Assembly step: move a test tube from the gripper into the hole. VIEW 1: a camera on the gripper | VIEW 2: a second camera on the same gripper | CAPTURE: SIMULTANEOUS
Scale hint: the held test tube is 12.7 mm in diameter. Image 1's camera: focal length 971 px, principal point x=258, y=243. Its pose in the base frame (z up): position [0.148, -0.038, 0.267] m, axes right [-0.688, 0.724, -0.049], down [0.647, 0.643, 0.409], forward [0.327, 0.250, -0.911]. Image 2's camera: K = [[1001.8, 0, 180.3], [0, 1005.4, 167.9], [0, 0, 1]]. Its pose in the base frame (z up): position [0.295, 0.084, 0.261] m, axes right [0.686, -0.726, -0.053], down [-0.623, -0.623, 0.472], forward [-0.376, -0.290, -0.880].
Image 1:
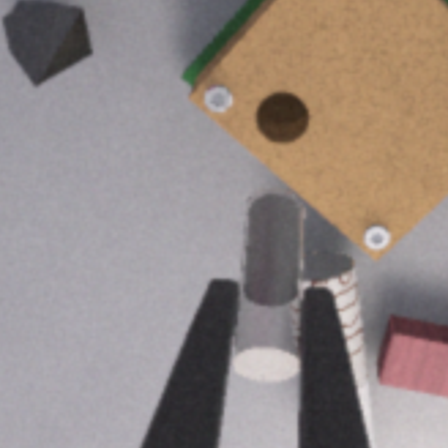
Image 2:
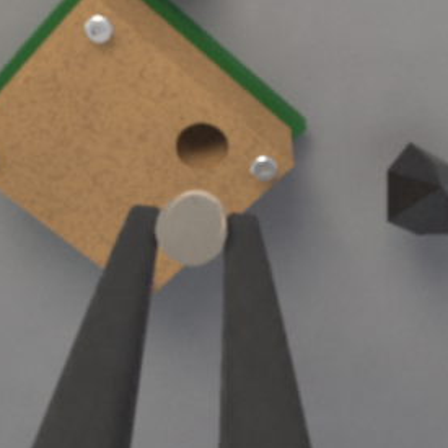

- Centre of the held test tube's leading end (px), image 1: x=274, y=205
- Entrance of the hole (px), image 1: x=282, y=118
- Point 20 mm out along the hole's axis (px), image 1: x=280, y=142
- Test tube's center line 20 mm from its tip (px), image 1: x=270, y=282
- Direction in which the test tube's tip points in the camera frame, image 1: [0.05, -0.79, 0.61]
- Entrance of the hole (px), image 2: x=202, y=146
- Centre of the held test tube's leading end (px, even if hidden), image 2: x=196, y=219
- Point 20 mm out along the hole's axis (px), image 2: x=199, y=184
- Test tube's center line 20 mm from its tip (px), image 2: x=194, y=224
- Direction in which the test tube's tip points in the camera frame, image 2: [0.04, 0.00, 1.00]
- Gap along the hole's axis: 46 mm
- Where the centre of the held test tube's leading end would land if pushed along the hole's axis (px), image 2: x=203, y=127
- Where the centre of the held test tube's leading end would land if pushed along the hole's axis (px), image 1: x=280, y=139

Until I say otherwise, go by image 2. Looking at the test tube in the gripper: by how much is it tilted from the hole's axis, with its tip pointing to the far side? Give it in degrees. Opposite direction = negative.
+28

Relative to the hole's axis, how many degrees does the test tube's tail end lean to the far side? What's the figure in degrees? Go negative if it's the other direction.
-28

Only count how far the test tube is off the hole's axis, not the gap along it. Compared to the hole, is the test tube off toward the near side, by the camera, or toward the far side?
Toward the near side, 6 mm.

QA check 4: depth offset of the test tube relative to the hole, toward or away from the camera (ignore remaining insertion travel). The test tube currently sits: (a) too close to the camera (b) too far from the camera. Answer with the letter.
a

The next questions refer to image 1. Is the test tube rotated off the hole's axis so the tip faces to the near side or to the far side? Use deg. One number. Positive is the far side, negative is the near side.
-28
